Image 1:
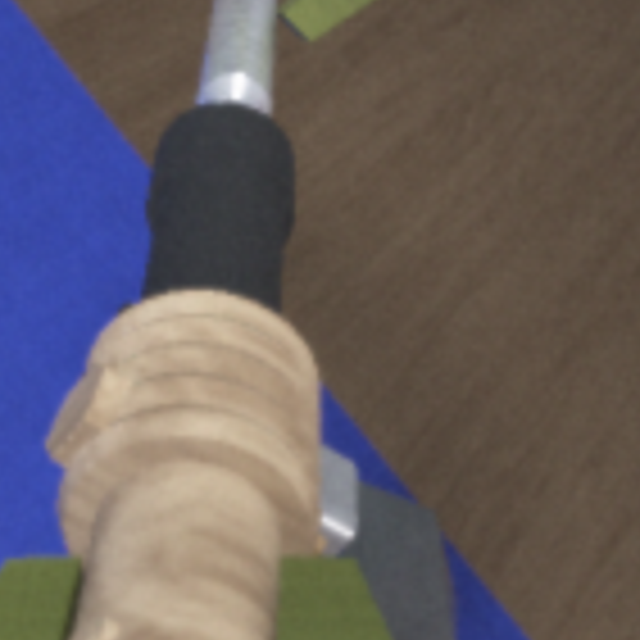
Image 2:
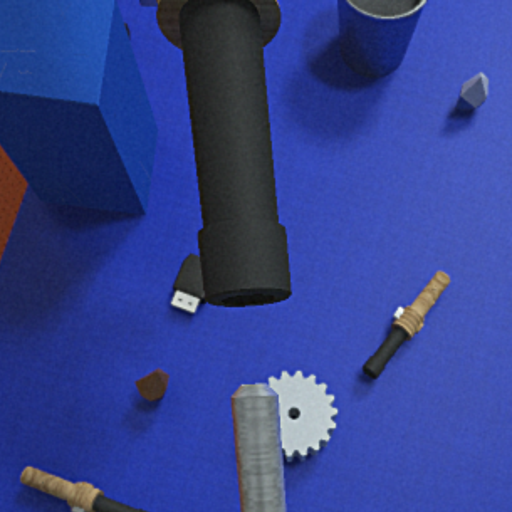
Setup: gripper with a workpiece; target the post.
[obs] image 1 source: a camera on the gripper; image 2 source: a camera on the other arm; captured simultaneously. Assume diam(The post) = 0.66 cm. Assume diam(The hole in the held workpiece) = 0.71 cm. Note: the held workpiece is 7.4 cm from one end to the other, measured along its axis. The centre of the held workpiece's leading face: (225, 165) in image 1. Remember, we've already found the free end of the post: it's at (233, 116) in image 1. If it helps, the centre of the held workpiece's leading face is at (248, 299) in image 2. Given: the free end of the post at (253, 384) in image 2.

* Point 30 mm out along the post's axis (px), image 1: (214, 280)
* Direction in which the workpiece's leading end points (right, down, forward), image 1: [0.02, -0.58, 0.81]
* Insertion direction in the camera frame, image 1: [0.02, -0.54, 0.84]
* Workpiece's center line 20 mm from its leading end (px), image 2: (231, 129)
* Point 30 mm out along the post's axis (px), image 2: (234, 134)
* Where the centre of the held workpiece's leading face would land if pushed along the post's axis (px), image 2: (255, 384)
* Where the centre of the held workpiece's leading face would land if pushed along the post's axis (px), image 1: (231, 115)
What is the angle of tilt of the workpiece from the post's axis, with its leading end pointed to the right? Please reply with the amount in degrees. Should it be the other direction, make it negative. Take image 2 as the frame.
2
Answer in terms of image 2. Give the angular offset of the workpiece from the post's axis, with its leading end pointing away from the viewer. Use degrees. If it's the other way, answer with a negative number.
-2
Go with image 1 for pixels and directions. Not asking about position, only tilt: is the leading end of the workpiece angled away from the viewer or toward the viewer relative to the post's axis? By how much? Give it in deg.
3° toward
